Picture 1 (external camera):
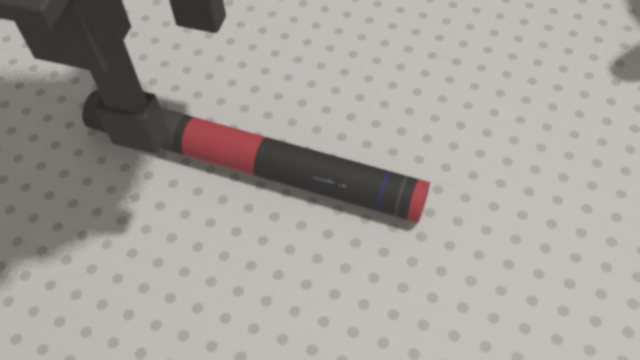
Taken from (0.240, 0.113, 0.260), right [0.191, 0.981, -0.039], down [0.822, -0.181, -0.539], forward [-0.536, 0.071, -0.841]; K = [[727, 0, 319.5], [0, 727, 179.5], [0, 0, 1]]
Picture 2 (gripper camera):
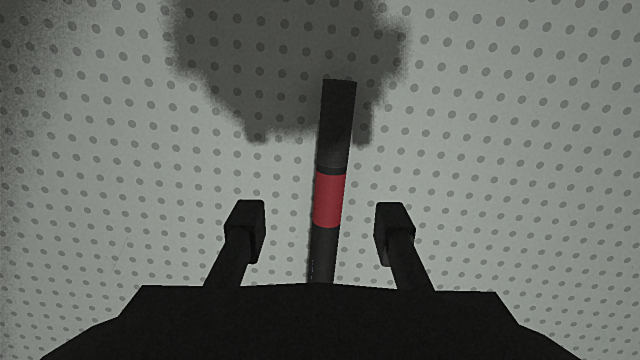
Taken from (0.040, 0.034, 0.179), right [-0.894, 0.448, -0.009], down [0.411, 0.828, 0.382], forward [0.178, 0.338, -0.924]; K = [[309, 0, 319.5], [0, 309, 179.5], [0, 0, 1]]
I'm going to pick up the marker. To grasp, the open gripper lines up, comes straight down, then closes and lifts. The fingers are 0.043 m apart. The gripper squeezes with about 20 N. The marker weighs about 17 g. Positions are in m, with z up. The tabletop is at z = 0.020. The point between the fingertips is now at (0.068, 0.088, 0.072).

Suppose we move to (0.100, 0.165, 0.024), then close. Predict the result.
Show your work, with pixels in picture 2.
Open fingertips: (296, 293) and (362, 294)
Their height above the table: 0.004 m
Way in: clear.
The fingers overlap it by 0.012 m from their tips.
Width at the pads: 0.015 m
Once gripped, the pads press on it head-on.
Weight: about 17 g
Center of mass: (327, 212), 0.062 m horizontally from the middle of where it's gripped
The pads can hold that.
Answer: It's held firmly, and lifts cleanly.
